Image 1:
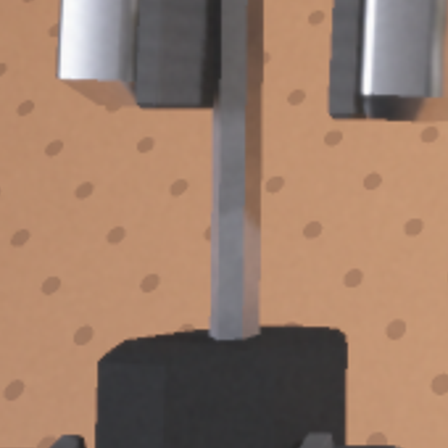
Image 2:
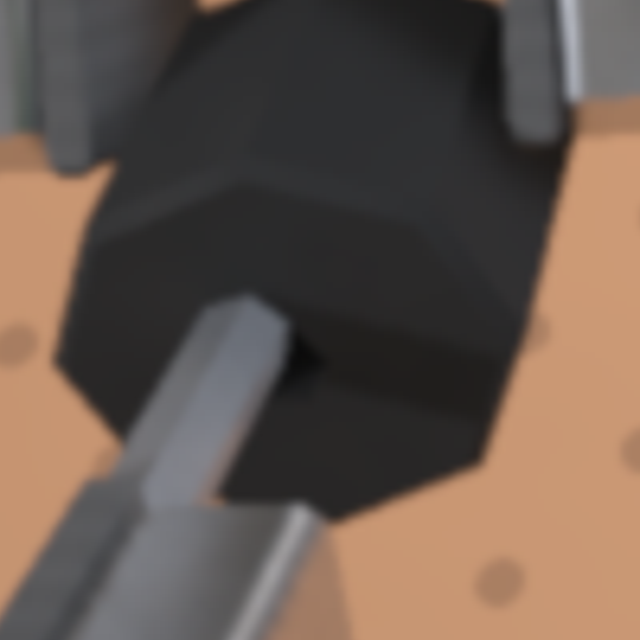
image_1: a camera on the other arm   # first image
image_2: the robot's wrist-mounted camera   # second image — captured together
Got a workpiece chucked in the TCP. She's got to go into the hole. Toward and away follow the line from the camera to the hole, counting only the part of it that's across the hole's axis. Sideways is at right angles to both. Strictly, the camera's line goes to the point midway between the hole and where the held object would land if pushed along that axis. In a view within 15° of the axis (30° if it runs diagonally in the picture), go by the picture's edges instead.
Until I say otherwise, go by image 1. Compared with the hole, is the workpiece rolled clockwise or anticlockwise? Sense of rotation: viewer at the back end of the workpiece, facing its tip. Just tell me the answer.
anticlockwise
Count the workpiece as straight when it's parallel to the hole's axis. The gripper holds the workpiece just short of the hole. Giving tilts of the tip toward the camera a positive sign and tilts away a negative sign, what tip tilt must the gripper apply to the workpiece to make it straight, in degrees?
+6°
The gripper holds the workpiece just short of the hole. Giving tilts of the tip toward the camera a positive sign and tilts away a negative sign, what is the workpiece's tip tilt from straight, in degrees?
-6°
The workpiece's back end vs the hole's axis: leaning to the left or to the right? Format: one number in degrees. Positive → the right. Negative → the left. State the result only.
-1
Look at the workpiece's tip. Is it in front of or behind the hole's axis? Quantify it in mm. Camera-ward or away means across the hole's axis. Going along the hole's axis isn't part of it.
2.3 mm in front
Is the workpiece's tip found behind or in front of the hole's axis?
in front
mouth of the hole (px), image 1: (237, 337)
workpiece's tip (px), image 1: (234, 337)
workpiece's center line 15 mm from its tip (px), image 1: (237, 157)
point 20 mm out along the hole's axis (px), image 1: (242, 104)
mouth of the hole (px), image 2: (278, 365)
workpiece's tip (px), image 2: (245, 332)
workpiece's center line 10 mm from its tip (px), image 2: (159, 488)
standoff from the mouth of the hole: 0.3 mm
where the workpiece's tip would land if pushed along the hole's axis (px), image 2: (247, 327)
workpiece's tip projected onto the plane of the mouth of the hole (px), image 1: (234, 341)
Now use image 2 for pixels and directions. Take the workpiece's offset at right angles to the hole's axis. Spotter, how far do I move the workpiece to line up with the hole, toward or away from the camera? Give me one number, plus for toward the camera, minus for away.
-1.5 mm
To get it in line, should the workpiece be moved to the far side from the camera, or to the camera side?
To the far side from the camera, 1.5 mm.
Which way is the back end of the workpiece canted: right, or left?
It's canted left.
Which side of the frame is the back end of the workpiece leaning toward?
Left
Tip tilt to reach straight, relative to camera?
4° toward the camera.
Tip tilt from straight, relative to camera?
4° away from the camera.
